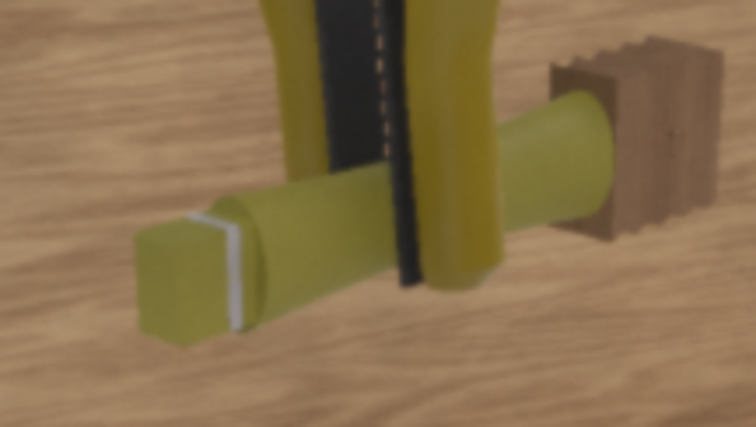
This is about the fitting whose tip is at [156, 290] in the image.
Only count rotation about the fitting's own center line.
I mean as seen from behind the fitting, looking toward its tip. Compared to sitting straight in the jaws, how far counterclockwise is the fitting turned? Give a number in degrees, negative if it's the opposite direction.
+5.9
